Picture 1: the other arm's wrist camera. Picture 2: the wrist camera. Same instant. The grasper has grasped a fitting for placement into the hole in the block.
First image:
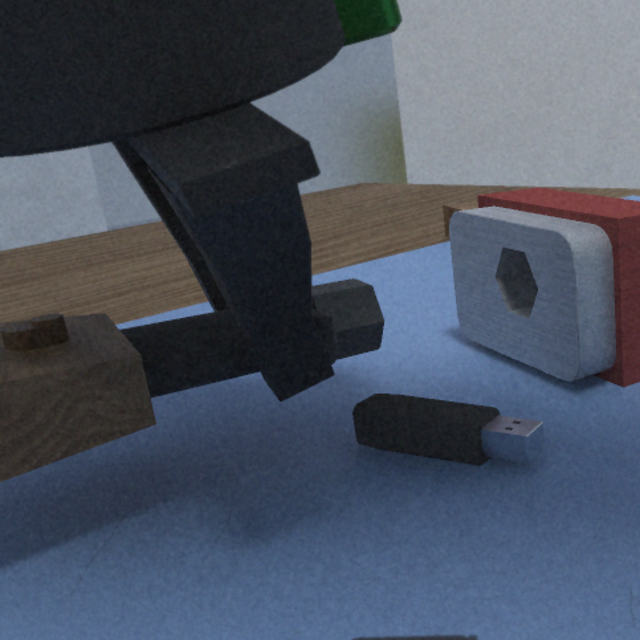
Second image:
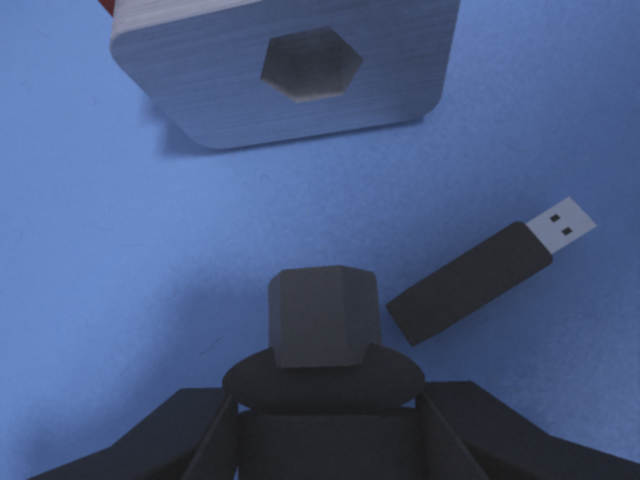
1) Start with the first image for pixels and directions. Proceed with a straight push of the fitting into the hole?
Yes. It's lined up and straight, so guide it straight in.
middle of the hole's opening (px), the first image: [515, 282]
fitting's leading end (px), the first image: [369, 313]
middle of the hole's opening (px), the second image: [310, 69]
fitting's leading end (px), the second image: [320, 275]
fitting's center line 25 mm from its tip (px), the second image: [327, 429]
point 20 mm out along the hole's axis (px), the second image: [314, 153]
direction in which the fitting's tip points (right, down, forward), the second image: [-0.04, -0.96, 0.27]
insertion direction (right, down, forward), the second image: [-0.04, -0.96, 0.27]
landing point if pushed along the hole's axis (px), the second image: [310, 68]
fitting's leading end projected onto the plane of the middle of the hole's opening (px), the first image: [516, 281]
